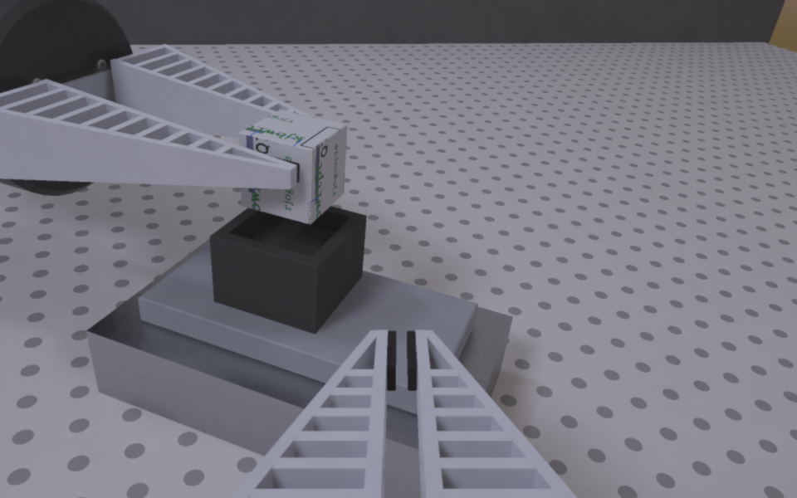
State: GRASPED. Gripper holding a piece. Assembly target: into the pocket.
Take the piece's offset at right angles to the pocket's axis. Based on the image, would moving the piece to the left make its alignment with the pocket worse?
No
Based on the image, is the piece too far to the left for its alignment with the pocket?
No
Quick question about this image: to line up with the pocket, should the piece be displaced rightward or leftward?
It should be displaced leftward.
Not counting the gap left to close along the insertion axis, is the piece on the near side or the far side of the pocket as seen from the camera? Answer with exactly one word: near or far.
far
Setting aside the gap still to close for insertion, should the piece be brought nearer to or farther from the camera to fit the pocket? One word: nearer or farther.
nearer
